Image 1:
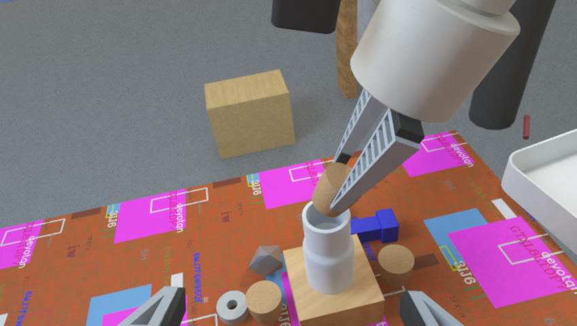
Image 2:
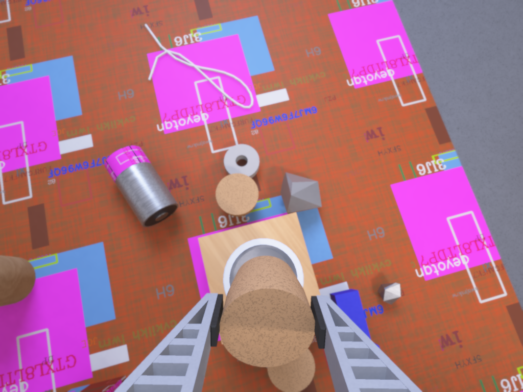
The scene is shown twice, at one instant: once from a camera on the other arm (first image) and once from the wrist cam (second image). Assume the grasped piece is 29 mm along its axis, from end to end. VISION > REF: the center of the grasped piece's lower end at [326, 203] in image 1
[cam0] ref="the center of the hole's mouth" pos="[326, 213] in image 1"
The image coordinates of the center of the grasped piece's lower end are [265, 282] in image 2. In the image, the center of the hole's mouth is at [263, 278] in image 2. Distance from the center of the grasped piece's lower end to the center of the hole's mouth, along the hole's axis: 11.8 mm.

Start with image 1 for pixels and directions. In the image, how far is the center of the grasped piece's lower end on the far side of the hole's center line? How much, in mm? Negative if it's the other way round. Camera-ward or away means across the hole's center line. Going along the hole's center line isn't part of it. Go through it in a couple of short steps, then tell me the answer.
Leading end at [326, 203], hole at [326, 213]
Gap along the axis ≈ 11.8 mm
Pushed straight in, it lands at [327, 213]
Its miss has a component of 0.3 px further from the camera
Scale that way ≈ 0.94 px/mm
Offset = 0.3 / 0.94 = 0.3 mm
=> 0.3

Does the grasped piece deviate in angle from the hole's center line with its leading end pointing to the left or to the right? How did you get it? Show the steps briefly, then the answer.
Leading end at [326, 203]
20 mm back along its center line: [339, 187]
If it were straight, that would be at [325, 185]
The difference has a component of 13.8 px to the right
At about 1.34 px/mm, that's 13.8 / 1.34 = 10.3 mm
Its rear end leans asin(10.3 / 20) = 31° that way, so its leading end points to the left
=> left

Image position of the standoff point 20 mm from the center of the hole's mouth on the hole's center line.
[324, 196]

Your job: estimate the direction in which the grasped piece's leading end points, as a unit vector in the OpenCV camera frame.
[-0.42, 0.66, 0.62]

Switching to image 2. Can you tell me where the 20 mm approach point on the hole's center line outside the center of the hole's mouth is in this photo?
[264, 280]

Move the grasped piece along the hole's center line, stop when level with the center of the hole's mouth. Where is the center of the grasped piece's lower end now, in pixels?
[264, 281]

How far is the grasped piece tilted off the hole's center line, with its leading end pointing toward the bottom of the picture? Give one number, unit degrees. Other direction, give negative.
-31

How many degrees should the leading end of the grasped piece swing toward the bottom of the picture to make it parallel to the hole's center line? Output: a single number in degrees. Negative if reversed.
31
